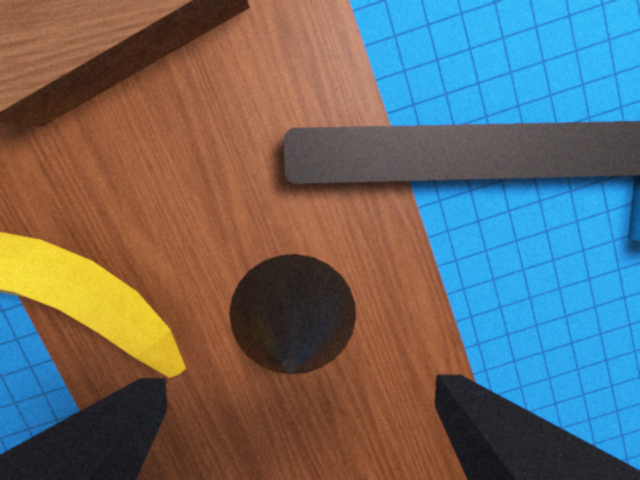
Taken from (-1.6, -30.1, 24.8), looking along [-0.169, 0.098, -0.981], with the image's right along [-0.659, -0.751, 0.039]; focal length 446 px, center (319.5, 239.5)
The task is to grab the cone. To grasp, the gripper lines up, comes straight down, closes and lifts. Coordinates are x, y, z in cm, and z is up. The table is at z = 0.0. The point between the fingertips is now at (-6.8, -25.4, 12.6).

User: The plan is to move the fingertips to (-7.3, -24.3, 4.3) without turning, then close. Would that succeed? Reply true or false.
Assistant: false

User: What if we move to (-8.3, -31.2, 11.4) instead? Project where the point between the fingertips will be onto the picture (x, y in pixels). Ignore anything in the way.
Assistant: (471, 290)

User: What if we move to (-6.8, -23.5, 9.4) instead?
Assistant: (263, 378)
